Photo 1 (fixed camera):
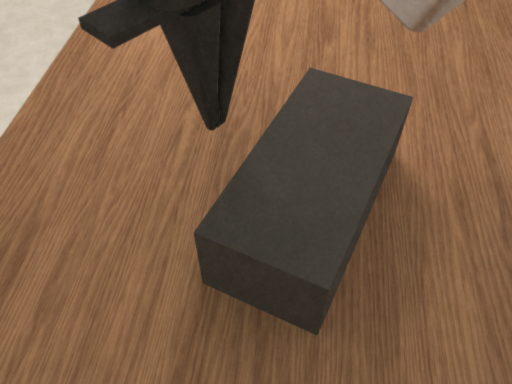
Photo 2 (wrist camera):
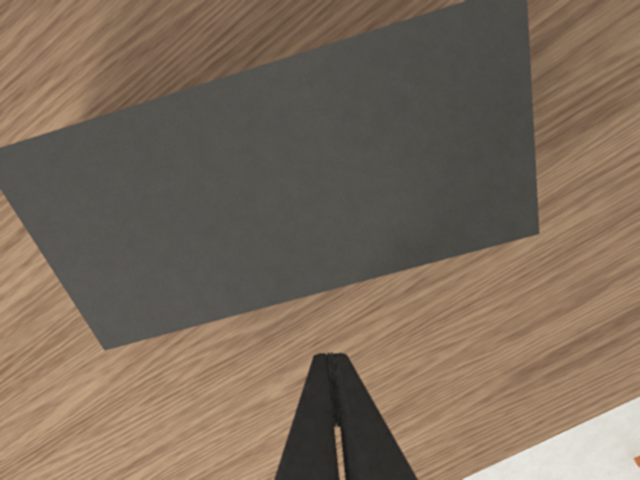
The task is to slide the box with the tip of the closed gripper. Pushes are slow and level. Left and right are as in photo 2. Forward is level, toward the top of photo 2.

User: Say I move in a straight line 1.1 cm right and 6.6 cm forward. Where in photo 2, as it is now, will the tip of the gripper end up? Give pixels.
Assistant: (365, 199)

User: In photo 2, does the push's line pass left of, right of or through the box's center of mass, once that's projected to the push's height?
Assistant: Right of it

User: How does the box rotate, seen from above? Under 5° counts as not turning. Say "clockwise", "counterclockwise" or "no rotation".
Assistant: counterclockwise

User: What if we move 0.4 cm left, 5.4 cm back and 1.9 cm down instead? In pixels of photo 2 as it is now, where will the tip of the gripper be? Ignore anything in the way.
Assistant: (318, 418)

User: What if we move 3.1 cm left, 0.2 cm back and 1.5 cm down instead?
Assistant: (256, 339)

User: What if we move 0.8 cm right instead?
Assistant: (349, 356)
